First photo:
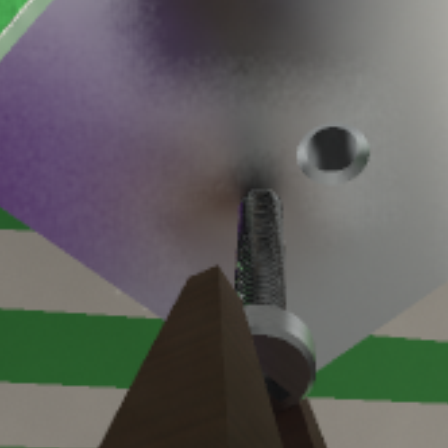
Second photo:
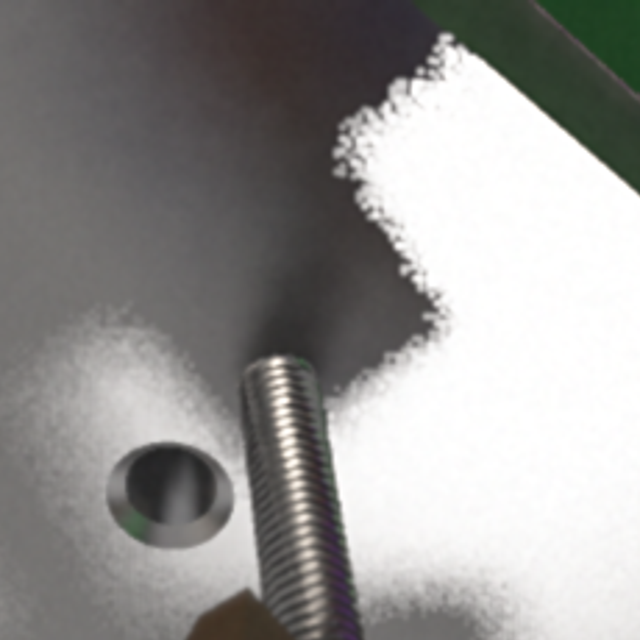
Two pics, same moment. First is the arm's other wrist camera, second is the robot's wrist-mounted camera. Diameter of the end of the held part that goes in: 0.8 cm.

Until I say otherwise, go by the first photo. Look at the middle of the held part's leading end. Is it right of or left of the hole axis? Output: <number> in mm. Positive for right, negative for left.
-14.1
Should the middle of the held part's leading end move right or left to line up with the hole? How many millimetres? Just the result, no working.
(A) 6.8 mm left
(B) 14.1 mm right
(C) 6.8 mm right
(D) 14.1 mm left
B
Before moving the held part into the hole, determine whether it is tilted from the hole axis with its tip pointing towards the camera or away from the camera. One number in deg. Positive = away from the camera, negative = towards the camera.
7
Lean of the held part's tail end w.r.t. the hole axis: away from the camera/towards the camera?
towards
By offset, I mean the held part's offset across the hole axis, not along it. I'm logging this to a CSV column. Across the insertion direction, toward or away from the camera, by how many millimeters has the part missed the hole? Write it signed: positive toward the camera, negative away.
-8.2
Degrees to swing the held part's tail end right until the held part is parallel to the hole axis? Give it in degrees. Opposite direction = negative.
2
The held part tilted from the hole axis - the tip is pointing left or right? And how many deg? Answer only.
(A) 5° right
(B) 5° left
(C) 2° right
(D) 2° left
C
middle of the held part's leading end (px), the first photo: (261, 207)
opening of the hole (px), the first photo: (333, 154)
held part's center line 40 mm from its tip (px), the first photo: (259, 337)
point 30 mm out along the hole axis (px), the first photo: (358, 256)
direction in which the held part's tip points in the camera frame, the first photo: [0.01, -0.64, 0.77]
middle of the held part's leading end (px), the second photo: (279, 388)
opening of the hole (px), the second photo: (170, 497)
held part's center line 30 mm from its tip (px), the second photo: (311, 615)
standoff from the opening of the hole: 0.6 mm
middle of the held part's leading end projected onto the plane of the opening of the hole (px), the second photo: (278, 385)
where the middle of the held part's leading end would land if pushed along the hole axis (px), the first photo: (260, 205)
